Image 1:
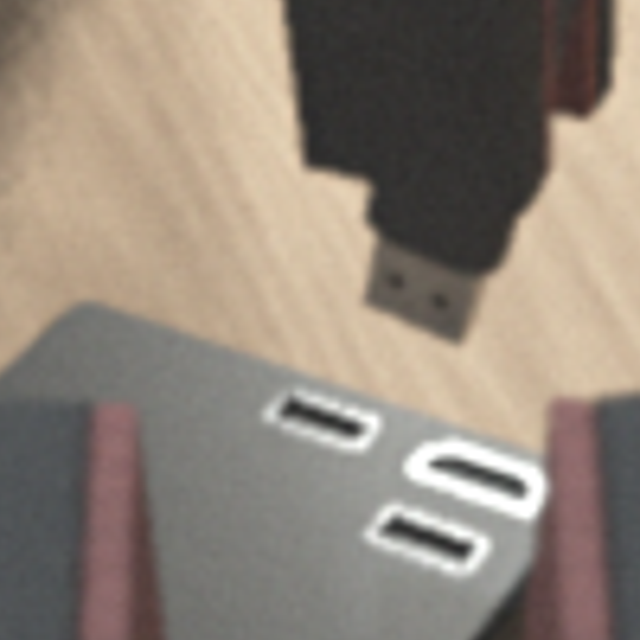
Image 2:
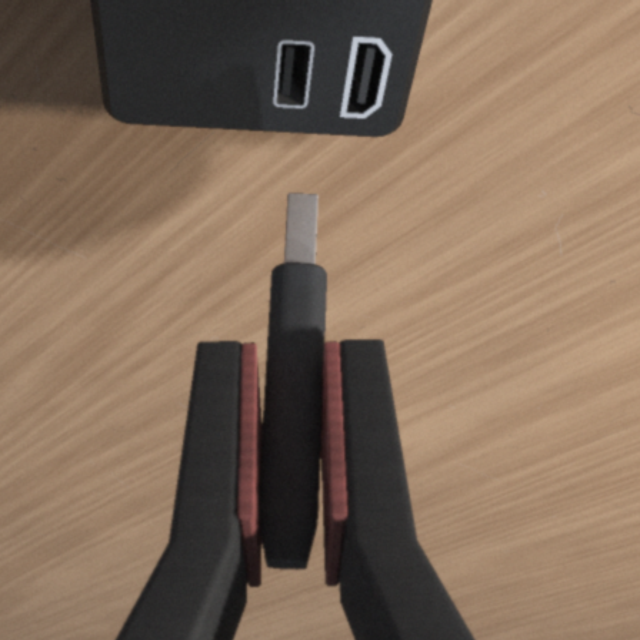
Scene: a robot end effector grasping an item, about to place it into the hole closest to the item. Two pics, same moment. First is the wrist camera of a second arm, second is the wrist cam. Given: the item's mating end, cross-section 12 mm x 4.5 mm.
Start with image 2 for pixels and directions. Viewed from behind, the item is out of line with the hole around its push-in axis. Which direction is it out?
Counterclockwise
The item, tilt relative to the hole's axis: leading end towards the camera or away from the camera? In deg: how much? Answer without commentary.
towards, 13°
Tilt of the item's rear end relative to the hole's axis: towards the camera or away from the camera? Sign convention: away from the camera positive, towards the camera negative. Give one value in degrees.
13
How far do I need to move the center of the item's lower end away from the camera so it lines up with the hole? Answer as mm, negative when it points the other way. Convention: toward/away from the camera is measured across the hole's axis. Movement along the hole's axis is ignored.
0.3
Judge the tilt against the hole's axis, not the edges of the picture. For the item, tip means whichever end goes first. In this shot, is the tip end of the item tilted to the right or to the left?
It's tilted to the right.
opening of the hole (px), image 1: (427, 539)
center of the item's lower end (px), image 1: (418, 314)
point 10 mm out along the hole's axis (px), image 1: (424, 476)
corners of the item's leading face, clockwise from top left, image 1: (378, 279), (476, 324), (459, 350), (360, 305)
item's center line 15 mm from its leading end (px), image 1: (440, 216)
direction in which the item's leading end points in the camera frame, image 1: [-0.12, 0.59, 0.79]
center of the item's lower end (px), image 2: (302, 213)
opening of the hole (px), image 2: (293, 75)
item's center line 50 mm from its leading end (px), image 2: (287, 542)
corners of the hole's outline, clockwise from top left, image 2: (281, 42), (311, 44), (304, 105), (276, 104)
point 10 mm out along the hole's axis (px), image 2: (294, 114)
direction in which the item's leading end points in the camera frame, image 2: [0.05, -0.95, 0.31]
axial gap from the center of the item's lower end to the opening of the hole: 32.6 mm
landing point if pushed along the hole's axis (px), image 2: (298, 74)
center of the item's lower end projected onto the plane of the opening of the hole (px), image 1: (428, 534)
